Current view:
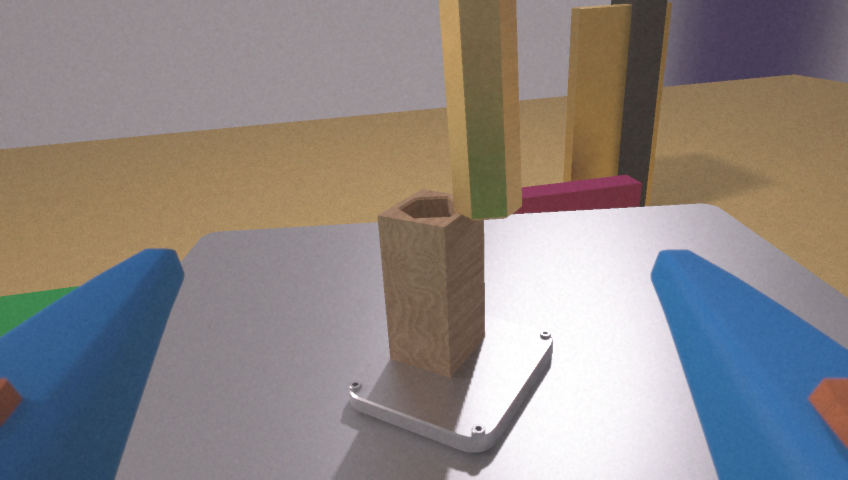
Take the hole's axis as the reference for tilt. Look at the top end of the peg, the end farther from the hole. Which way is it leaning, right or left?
Left
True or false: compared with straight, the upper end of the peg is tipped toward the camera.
False
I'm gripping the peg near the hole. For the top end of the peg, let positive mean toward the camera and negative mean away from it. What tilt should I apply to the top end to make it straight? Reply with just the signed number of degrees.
2.5
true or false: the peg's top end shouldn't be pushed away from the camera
true
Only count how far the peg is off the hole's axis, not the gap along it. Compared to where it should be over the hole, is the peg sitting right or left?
right
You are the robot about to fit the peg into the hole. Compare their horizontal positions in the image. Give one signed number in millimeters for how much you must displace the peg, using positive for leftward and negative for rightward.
+24.1 mm
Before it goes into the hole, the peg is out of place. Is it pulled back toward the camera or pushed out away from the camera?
Pulled back
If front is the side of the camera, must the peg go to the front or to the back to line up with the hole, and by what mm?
To the back, 14.7 mm.
